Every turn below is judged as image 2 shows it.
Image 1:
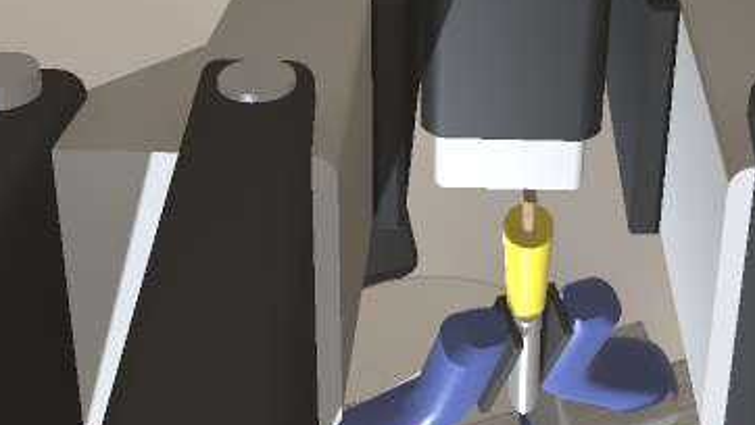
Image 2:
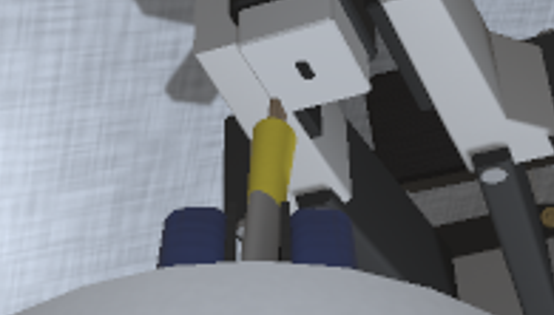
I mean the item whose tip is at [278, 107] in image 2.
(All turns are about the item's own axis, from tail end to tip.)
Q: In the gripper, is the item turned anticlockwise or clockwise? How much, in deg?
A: Anticlockwise, 22°

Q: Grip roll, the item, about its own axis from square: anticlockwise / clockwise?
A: Anticlockwise
